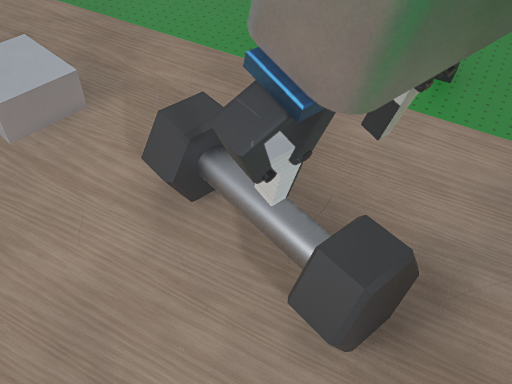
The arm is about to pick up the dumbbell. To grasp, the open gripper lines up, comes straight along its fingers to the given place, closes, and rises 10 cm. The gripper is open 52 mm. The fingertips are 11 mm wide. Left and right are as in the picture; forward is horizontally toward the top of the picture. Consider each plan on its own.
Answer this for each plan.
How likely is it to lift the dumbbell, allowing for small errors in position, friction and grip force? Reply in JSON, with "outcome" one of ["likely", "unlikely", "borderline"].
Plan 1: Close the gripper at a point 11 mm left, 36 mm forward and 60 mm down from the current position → {"outcome": "unlikely"}
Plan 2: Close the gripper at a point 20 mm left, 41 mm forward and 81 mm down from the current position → {"outcome": "likely"}
